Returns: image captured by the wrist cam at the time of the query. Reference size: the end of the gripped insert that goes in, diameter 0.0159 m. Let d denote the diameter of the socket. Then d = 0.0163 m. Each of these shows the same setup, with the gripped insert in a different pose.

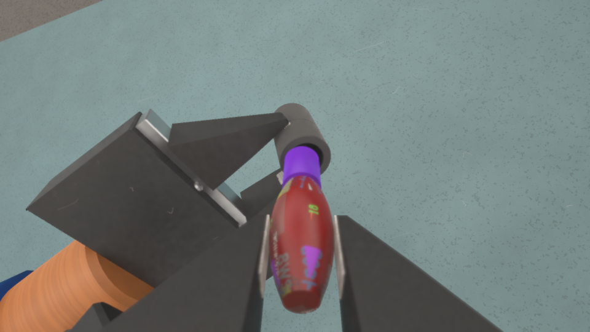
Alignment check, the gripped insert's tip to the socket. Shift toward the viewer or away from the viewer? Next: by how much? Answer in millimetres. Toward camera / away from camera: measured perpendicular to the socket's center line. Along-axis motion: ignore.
1.2 mm away
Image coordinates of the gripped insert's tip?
(301, 160)
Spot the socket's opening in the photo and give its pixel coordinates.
(305, 159)
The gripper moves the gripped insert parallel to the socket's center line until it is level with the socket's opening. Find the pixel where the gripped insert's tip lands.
(301, 159)

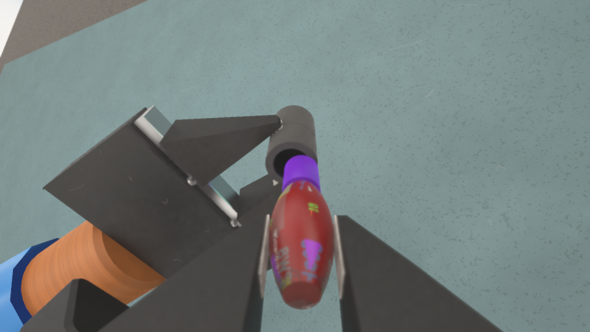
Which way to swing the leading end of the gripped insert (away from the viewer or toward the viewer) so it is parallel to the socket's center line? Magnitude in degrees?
6° toward
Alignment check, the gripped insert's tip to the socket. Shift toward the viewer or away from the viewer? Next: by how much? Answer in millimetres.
2.1 mm toward
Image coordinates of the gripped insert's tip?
(301, 169)
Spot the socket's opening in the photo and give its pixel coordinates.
(291, 164)
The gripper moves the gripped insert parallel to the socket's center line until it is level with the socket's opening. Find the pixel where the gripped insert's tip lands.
(301, 168)

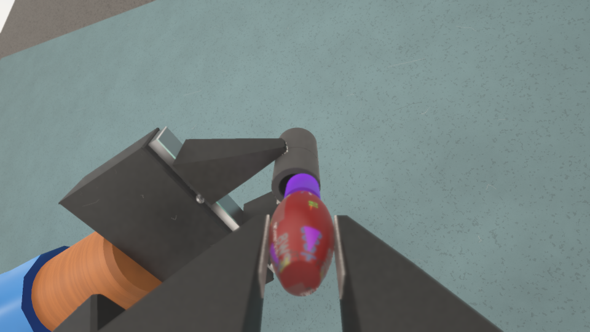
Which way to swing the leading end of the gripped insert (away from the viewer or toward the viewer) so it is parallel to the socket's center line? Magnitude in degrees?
18° toward
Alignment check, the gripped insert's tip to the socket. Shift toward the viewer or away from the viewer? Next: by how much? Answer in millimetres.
3.4 mm away
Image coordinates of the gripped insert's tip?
(302, 189)
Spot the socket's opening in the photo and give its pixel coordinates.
(295, 188)
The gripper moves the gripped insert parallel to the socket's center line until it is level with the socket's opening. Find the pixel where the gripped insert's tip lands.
(302, 182)

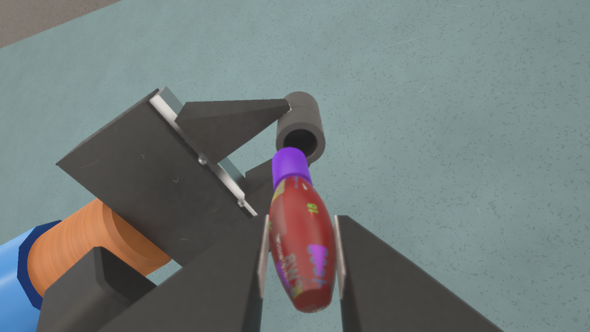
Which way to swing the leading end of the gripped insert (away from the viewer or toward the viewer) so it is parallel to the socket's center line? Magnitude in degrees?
0°
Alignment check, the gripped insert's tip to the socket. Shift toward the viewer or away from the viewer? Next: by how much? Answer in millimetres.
2.1 mm toward
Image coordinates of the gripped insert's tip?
(288, 161)
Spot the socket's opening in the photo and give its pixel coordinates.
(300, 144)
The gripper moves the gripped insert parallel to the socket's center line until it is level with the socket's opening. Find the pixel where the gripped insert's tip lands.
(289, 148)

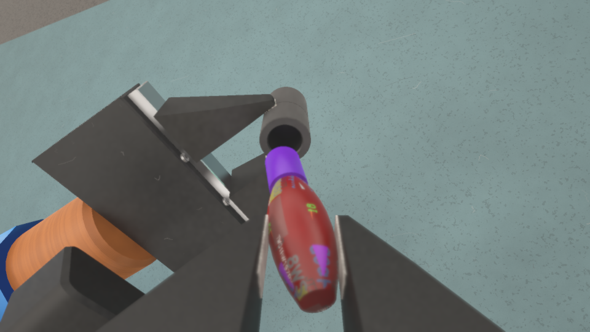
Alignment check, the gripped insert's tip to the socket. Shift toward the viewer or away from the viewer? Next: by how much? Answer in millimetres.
5.3 mm toward
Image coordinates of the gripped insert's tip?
(282, 160)
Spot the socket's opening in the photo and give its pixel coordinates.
(285, 141)
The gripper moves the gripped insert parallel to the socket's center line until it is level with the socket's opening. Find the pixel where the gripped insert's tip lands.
(282, 150)

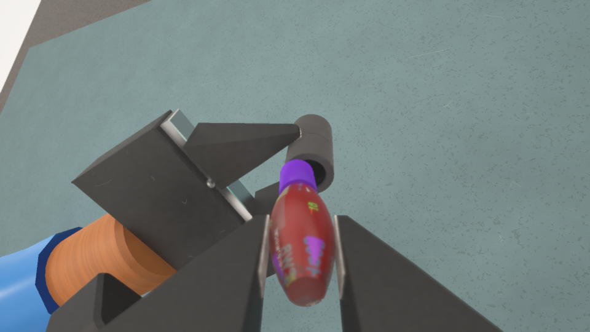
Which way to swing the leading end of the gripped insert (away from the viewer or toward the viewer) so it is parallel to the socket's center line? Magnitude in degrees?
10° toward
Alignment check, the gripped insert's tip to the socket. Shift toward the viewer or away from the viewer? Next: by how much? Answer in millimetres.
1.5 mm away
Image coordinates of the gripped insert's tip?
(296, 174)
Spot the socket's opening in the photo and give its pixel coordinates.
(308, 174)
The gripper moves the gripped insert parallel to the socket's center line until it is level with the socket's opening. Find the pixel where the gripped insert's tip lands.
(297, 171)

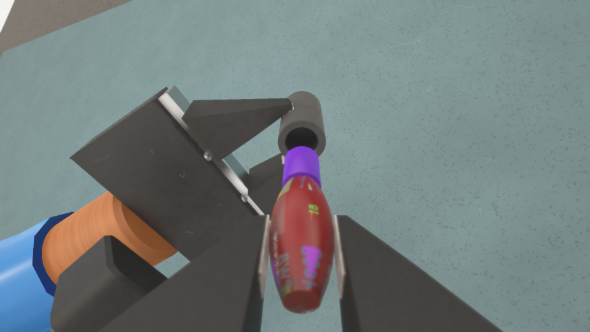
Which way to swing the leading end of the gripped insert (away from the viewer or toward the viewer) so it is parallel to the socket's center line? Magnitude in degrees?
0°
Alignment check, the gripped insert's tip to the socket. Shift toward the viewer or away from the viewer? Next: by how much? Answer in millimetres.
0.0 mm
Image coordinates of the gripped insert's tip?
(301, 160)
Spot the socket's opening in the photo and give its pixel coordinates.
(301, 142)
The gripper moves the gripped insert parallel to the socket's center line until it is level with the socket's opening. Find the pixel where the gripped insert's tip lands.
(301, 142)

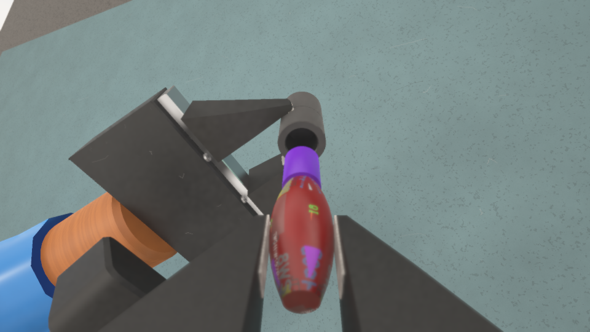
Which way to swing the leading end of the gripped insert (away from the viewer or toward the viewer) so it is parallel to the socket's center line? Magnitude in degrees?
0°
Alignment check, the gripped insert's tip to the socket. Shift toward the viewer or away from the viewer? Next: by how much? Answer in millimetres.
0.0 mm
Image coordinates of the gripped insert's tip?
(301, 160)
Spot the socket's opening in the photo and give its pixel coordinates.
(301, 143)
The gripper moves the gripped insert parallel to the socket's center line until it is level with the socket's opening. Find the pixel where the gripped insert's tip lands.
(301, 143)
